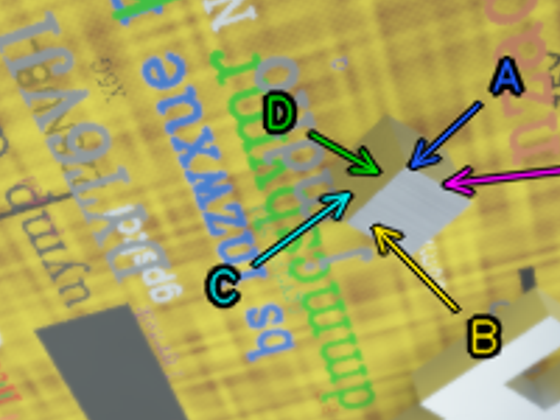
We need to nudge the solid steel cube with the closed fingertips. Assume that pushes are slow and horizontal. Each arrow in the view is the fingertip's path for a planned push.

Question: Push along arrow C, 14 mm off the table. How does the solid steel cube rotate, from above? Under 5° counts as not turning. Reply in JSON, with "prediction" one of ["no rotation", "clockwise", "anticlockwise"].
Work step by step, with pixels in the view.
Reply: The push goes from (255, 264) to (347, 195).
In the view, it goes mostly right.
The center of mass is at (397, 185). Projected to the push's height, it's at (400, 193).
The push's line passes above the center of mass.
Pushing right, above the center of mass, turns it clockwise.
Answer: {"prediction": "clockwise"}
